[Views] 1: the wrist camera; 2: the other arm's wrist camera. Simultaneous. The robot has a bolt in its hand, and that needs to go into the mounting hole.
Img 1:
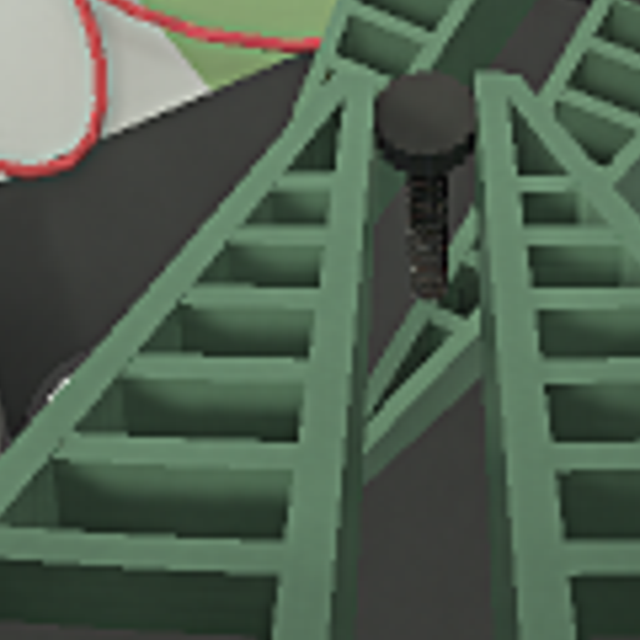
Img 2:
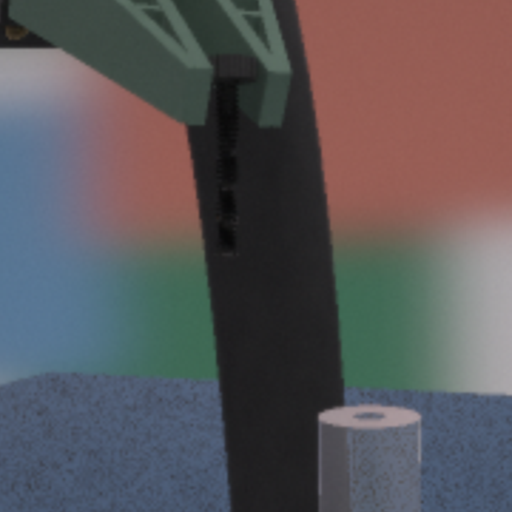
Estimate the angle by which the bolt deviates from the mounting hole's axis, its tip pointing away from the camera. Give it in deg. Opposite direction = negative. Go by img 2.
-1
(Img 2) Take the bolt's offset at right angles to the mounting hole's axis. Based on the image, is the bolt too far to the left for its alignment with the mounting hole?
Yes
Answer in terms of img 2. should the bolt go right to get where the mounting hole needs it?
yes
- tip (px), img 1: (429, 287)
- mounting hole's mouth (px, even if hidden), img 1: (253, 325)
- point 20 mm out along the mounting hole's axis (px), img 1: (235, 208)
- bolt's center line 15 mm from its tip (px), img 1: (427, 186)
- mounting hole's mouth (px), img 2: (369, 416)
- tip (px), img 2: (226, 257)
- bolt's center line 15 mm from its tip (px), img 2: (227, 134)
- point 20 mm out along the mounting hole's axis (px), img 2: (369, 255)
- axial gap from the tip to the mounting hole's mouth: 20.0 mm
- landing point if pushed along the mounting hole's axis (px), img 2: (230, 417)
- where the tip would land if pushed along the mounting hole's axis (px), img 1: (428, 399)
